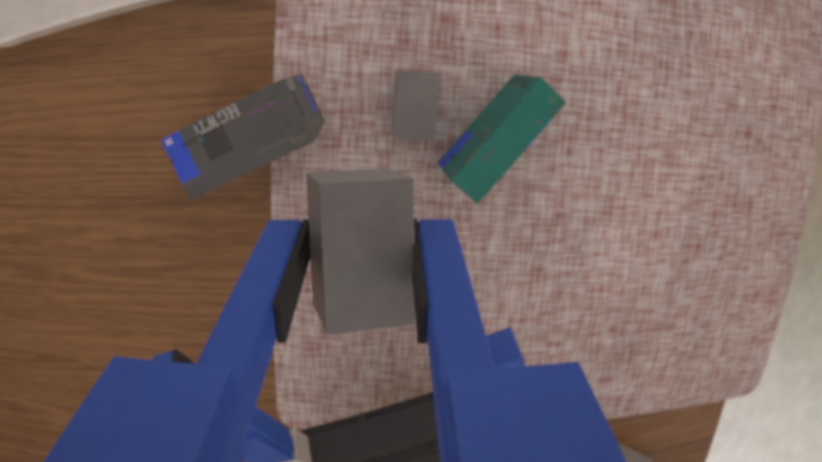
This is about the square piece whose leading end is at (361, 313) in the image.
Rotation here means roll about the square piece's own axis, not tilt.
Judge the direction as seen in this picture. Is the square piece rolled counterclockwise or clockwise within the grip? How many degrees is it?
Counterclockwise, 16.4°

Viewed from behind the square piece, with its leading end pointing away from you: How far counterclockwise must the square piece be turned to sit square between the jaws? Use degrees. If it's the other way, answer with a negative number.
-16.4

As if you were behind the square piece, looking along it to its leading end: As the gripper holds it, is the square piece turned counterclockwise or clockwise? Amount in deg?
Counterclockwise, 16.4°

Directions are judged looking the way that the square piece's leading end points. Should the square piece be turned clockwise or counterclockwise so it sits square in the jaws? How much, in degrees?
Clockwise, 16.4°
